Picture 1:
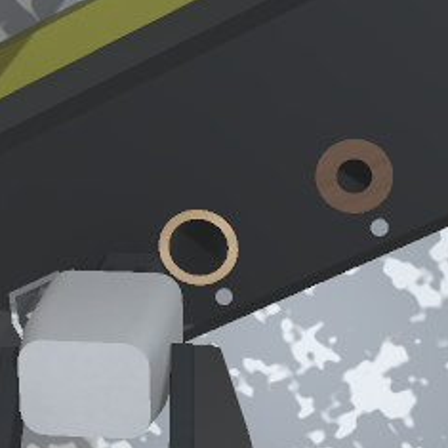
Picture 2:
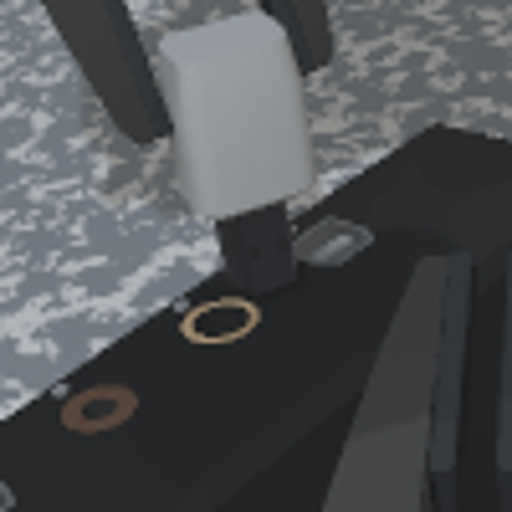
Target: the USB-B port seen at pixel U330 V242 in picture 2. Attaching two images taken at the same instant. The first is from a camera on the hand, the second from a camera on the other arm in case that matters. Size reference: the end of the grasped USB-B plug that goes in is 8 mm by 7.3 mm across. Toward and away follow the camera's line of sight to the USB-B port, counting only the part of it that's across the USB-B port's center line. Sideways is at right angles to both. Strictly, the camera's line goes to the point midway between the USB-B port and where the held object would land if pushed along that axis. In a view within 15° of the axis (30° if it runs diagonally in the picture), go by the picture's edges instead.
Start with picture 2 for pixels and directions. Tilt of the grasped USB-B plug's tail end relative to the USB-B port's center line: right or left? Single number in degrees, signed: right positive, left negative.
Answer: +0.1

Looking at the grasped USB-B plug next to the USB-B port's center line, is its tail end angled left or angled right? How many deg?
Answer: 0.1° right

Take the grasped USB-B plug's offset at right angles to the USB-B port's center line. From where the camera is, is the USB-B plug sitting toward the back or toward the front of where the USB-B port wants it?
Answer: front

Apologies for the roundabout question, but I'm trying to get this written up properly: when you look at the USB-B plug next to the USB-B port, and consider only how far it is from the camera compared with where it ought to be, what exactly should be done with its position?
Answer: Move it farther from the camera

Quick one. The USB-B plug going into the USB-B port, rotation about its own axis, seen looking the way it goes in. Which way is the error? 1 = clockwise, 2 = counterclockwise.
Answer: 1

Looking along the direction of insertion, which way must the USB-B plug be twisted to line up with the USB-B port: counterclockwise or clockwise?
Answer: counterclockwise
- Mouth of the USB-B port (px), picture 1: (51, 314)
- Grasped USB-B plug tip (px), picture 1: (133, 281)
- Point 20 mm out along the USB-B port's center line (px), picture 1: (14, 381)
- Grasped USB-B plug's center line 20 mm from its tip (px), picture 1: (104, 346)
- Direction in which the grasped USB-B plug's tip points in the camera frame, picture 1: [0.14, -0.36, 0.92]
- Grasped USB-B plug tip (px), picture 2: (265, 276)
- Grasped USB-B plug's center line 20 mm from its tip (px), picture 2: (237, 127)
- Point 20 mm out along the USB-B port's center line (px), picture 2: (305, 98)
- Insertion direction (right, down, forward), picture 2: [0.09, 0.87, 0.48]
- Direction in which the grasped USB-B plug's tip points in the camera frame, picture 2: [0.08, 0.87, 0.48]
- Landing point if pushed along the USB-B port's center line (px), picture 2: (267, 286)
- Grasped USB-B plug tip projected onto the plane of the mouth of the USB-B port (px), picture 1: (135, 277)
